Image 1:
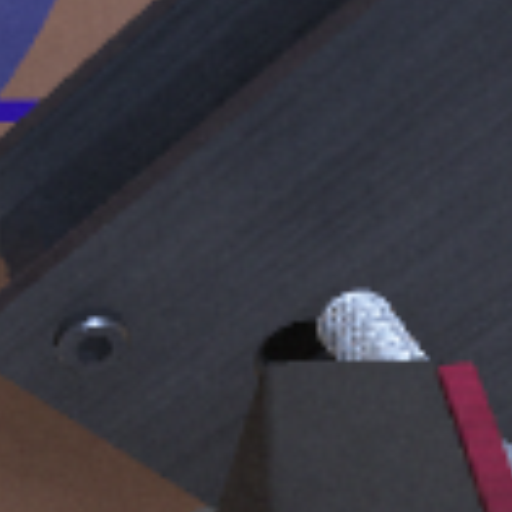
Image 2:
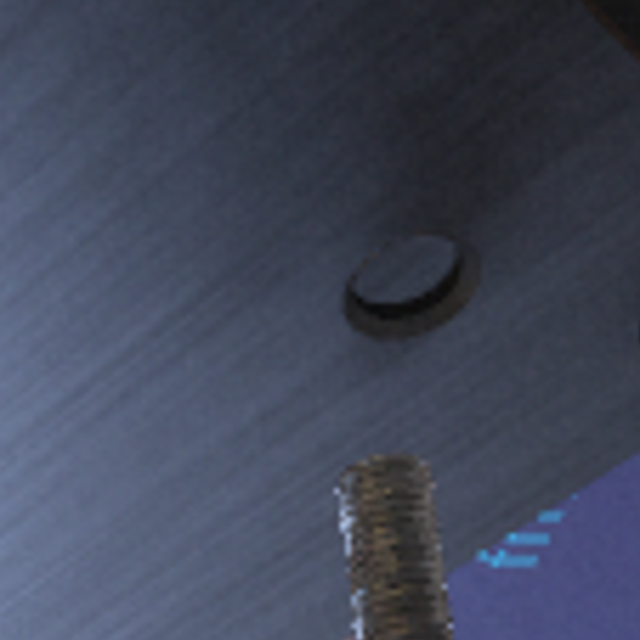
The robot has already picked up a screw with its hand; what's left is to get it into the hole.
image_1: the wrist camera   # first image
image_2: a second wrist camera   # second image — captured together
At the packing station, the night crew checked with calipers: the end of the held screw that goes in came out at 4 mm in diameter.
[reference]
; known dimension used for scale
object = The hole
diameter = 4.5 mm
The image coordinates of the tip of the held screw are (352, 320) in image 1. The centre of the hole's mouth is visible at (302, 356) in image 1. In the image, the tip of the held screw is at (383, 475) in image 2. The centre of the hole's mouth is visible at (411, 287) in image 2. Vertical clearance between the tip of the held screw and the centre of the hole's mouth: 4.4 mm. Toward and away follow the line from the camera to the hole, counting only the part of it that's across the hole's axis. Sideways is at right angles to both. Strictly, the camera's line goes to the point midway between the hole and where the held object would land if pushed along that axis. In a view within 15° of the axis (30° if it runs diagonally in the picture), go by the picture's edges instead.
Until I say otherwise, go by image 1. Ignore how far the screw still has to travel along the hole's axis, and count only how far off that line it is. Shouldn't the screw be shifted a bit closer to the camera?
No
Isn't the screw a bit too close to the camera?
Yes
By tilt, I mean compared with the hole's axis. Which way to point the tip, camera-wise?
Toward the camera.
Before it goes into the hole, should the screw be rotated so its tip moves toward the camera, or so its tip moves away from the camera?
It should be rotated so its tip moves toward the camera.
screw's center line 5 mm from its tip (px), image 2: (396, 571)
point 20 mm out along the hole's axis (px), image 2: (538, 619)
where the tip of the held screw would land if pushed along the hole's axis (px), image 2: (360, 409)
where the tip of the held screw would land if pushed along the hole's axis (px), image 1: (334, 267)
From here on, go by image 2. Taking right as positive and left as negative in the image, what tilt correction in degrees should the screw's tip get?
-9°
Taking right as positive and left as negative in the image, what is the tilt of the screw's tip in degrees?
9°
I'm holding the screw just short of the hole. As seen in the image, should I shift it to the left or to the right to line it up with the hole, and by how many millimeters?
To the right, 3.7 mm
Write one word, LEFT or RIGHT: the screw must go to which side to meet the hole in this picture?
RIGHT
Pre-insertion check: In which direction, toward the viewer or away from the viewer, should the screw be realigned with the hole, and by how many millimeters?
Toward the viewer, 5.8 mm
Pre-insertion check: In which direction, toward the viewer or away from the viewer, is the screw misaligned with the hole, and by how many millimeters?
Away from the viewer, 5.8 mm
